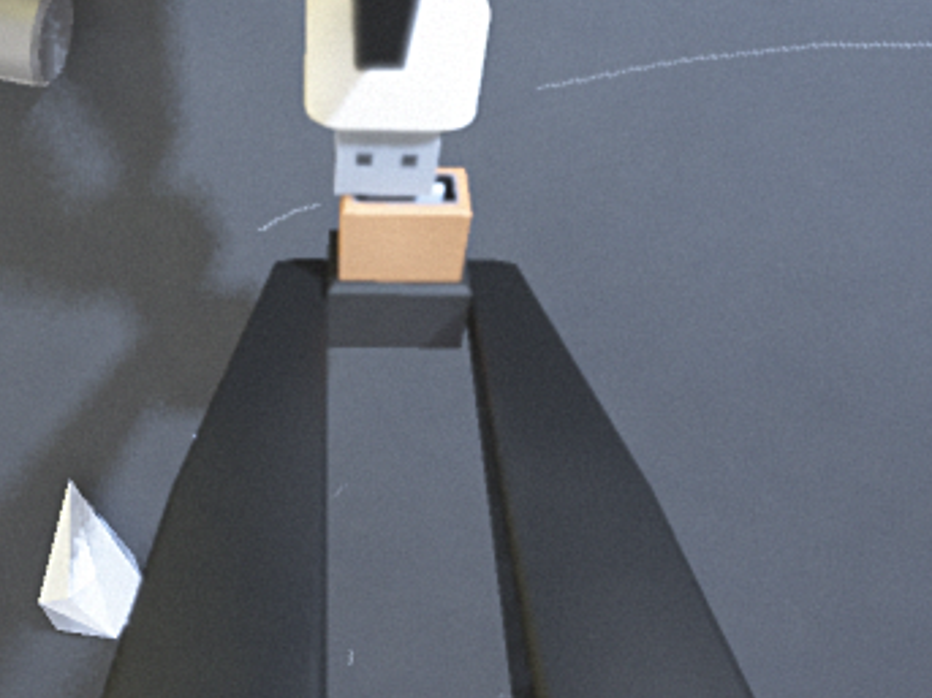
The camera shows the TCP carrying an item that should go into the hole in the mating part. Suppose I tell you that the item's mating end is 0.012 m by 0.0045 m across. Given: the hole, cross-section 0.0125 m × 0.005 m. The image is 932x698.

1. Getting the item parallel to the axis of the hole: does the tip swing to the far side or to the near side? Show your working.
Tip at [383, 184]
10 mm back along its center line: [388, 119]
If it were straight, that would be at [388, 123]
The difference has a component of 4.1 px to the far side
At about 5.64 px/mm, that's 4.1 / 5.64 = 0.7 mm
Its rear end leans asin(0.7 / 10) = 4° that way, so its tip points to the near side
Answer: far side
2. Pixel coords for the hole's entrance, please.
[404, 188]
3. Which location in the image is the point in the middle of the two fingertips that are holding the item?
[376, 7]
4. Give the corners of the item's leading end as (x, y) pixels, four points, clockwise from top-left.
[334, 171], [430, 173], [433, 197], [334, 195]
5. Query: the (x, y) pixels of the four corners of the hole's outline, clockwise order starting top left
[354, 173], [453, 174], [457, 203], [354, 202]
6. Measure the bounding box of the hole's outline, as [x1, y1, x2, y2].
[354, 173, 457, 203]
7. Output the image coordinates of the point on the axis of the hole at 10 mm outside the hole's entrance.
[411, 127]
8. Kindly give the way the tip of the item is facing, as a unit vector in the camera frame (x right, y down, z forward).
[-0.02, 0.77, 0.64]
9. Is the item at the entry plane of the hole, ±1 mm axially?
yes
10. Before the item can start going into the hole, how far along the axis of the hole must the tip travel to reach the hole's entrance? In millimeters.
0.6 mm
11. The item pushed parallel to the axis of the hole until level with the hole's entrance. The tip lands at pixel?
[383, 187]
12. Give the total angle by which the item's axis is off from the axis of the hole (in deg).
4°
